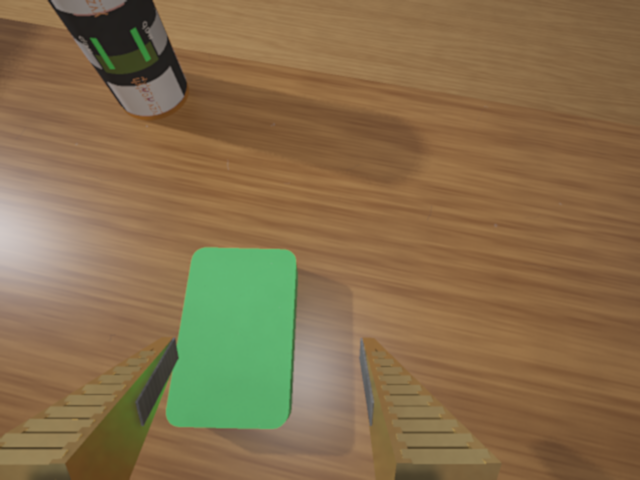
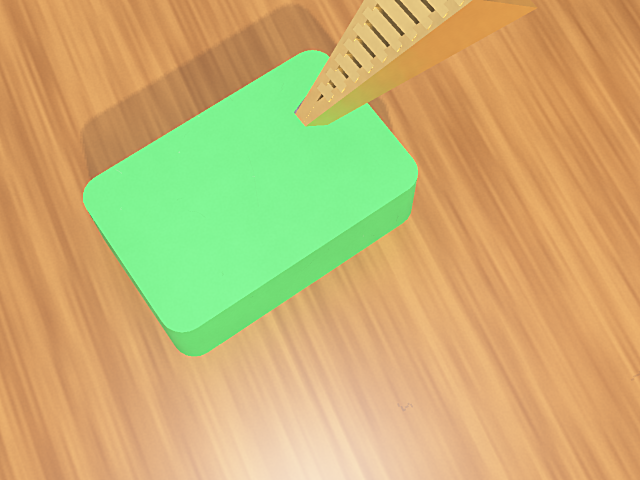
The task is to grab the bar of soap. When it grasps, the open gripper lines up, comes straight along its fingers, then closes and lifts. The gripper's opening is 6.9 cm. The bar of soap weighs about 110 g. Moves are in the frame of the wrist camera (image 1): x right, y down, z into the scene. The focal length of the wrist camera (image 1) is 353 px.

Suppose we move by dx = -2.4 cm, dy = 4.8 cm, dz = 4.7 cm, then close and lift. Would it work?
Yes.
